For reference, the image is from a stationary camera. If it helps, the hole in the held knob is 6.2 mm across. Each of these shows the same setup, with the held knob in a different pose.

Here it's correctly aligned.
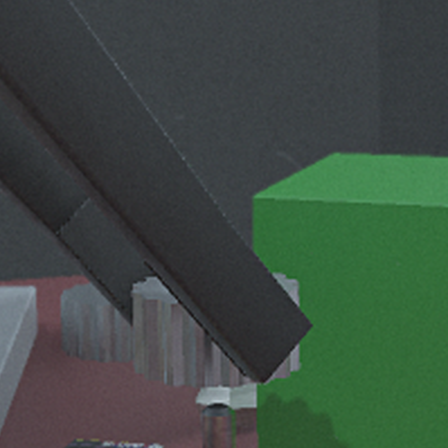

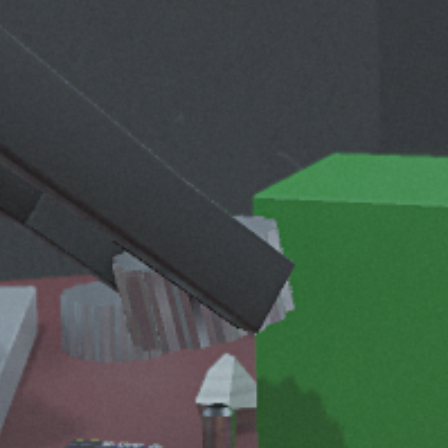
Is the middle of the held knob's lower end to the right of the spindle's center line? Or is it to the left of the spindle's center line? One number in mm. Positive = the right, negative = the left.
-0.5

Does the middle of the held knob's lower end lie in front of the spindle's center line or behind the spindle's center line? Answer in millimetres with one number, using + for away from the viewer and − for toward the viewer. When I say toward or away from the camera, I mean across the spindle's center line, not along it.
-3.4

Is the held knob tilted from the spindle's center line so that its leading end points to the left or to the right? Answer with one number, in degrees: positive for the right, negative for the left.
+12

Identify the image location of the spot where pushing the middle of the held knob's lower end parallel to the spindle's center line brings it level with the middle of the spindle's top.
(215, 411)

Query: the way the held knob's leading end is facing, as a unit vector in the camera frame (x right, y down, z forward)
[0.24, 0.94, 0.25]

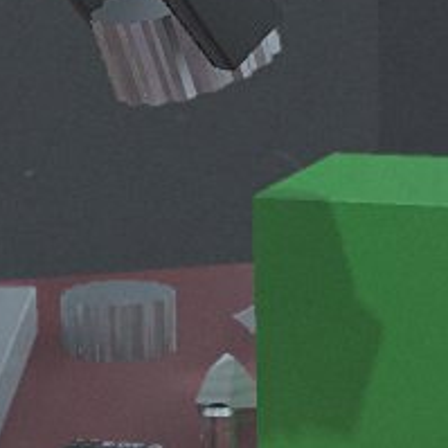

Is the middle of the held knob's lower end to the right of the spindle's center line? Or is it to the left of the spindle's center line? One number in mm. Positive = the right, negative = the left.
-2.0

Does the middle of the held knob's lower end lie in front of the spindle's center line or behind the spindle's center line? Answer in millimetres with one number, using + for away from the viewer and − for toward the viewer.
-2.3

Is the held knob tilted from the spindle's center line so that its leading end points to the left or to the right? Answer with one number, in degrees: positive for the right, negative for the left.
+16

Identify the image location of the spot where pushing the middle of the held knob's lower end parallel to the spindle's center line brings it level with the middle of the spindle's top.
(206, 409)

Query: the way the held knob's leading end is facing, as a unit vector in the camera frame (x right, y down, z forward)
[0.32, 0.88, 0.35]

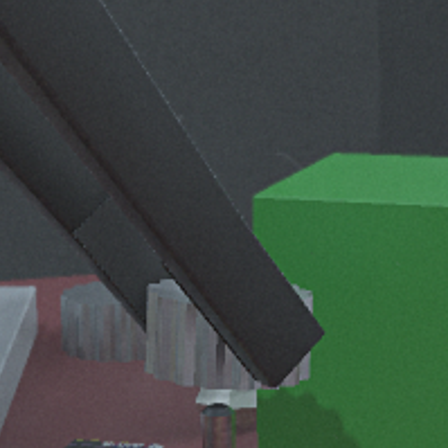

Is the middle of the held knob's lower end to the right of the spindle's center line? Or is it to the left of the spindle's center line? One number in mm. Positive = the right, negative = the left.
+1.6

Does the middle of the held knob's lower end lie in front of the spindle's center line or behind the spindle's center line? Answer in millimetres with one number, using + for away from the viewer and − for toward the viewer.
+1.1

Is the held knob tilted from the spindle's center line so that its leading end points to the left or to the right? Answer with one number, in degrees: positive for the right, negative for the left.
-4

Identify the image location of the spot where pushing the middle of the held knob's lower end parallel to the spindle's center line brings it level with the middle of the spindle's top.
(227, 404)

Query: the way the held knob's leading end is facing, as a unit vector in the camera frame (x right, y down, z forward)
[-0.03, 0.98, 0.18]

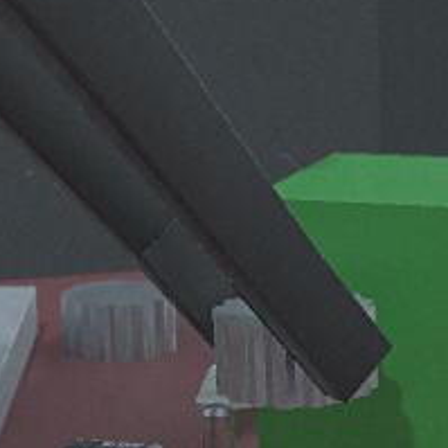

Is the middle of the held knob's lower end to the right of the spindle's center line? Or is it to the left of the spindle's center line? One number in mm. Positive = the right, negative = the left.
+14.1

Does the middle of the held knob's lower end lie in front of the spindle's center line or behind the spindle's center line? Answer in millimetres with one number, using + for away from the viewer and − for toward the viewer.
+9.3

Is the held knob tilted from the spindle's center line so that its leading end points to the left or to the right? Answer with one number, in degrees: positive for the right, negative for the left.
+2

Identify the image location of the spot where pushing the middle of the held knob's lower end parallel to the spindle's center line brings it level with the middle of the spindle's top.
(297, 390)

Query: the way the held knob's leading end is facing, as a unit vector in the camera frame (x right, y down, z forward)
[0.06, 0.97, 0.23]

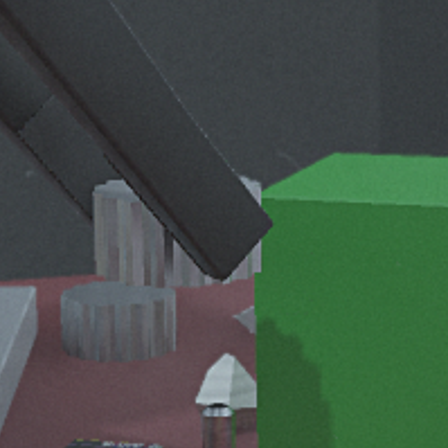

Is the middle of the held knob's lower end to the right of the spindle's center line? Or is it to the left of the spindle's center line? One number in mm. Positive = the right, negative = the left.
-6.2

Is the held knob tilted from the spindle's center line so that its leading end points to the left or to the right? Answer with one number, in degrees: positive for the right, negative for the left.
0

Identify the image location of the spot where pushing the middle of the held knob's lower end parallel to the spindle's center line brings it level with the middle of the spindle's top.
(182, 407)

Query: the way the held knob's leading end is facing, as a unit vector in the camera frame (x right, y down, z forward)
[0.03, 0.98, 0.22]

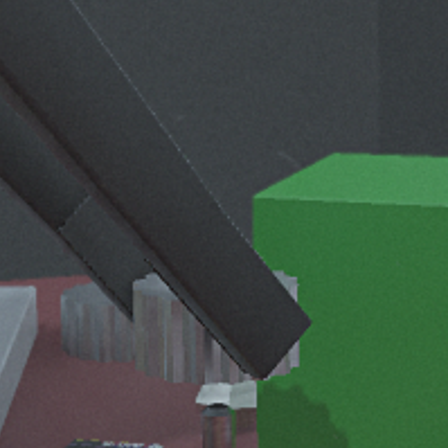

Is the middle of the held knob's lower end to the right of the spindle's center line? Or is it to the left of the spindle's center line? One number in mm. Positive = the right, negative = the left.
0.0

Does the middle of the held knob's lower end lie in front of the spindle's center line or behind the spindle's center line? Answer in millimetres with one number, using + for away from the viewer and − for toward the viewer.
+1.6

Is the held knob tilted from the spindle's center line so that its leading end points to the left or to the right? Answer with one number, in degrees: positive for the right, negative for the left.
0

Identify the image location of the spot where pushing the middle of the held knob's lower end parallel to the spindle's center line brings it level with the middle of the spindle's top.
(218, 403)

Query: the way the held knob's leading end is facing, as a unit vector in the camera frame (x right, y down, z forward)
[0.03, 0.98, 0.22]

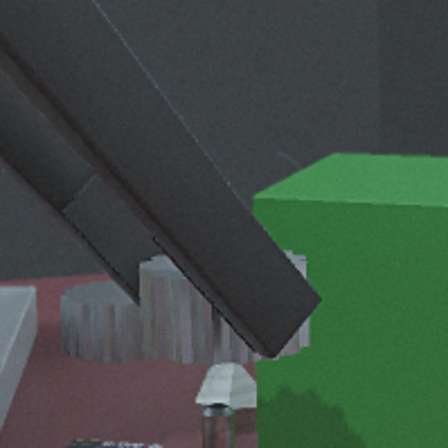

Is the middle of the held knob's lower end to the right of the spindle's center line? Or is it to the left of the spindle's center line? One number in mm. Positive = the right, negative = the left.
+1.7

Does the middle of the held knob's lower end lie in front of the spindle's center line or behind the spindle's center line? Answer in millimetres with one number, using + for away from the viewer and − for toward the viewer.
-3.0

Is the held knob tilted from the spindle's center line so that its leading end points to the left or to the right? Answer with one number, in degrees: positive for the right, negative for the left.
+1

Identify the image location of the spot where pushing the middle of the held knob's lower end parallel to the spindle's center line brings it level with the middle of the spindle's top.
(227, 410)

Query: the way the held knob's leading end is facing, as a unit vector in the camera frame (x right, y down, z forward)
[0.05, 0.98, 0.20]
